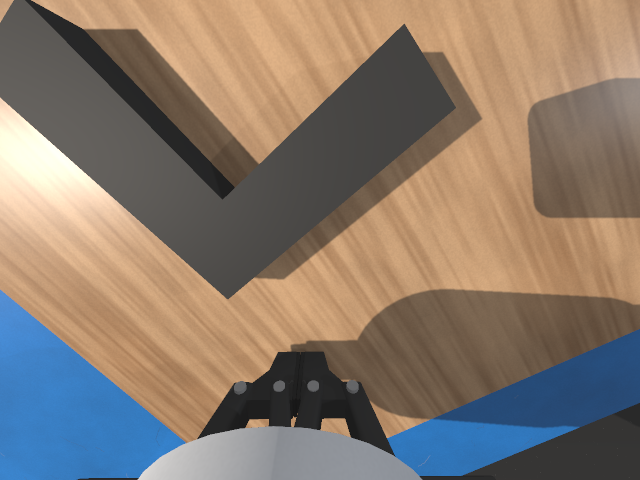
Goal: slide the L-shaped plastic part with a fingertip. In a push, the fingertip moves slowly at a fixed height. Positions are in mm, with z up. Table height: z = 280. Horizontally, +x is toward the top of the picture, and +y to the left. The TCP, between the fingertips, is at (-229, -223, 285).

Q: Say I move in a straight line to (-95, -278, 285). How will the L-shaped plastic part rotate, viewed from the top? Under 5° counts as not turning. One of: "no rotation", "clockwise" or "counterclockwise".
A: counterclockwise

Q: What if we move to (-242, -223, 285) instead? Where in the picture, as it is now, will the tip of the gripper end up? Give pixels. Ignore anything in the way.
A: (301, 381)
